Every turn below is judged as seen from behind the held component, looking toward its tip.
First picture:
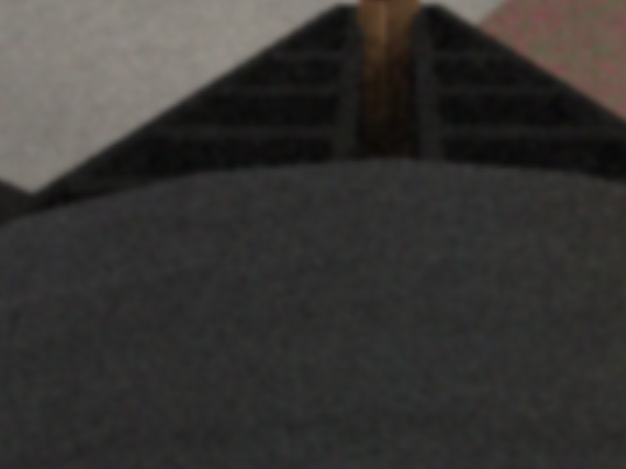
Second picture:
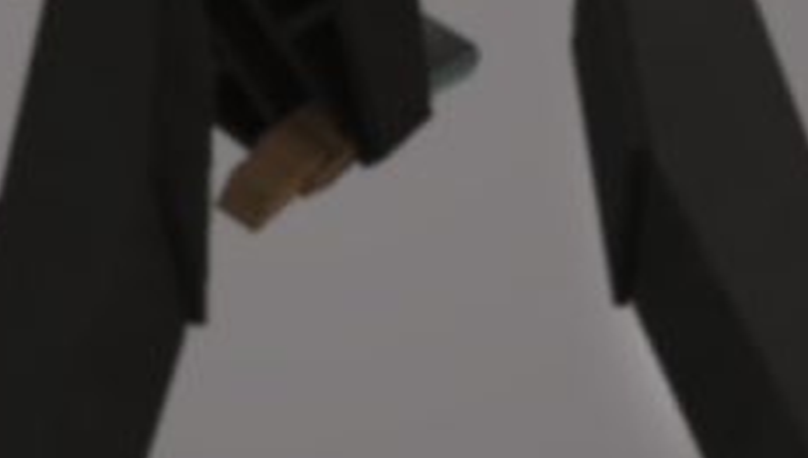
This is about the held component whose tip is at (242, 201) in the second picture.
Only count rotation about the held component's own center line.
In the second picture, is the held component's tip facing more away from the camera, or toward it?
toward
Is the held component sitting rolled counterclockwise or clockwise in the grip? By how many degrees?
clockwise, 32°
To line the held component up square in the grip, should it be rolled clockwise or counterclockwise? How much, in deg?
counterclockwise, 32°
